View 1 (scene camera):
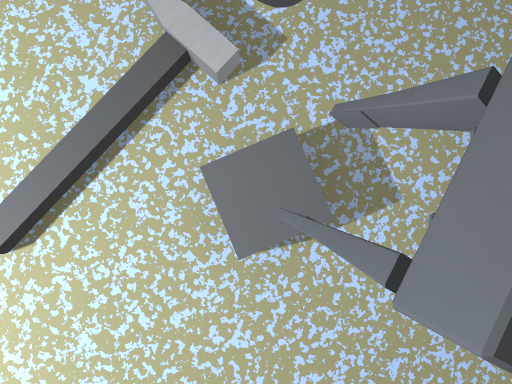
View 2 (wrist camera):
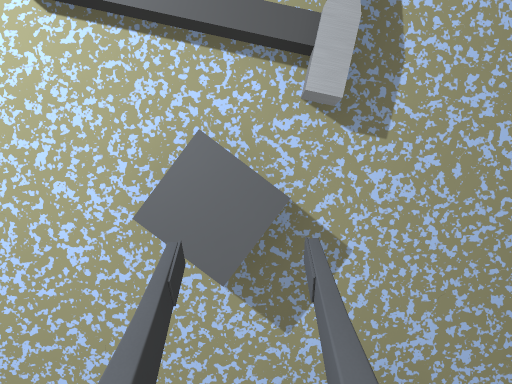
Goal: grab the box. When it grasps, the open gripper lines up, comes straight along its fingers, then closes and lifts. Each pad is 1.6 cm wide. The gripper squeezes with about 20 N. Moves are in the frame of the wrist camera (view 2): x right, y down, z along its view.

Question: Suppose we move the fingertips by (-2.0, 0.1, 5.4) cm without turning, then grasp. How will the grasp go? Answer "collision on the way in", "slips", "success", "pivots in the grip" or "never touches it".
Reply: collision on the way in

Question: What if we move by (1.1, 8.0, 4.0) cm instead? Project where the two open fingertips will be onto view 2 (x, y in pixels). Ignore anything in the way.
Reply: (215, 369) and (313, 367)

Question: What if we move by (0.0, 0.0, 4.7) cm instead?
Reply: (198, 239) and (294, 236)

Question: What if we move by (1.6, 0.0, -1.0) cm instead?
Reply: (212, 256) and (340, 252)

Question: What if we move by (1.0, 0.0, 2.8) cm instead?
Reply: (210, 243) and (314, 241)

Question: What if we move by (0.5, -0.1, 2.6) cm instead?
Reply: (202, 243) and (307, 240)

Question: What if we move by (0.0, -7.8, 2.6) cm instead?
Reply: (193, 111) and (297, 107)

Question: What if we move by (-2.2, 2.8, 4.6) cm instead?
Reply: (164, 282) and (260, 280)

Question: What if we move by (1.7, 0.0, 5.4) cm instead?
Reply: (226, 238) and (318, 235)
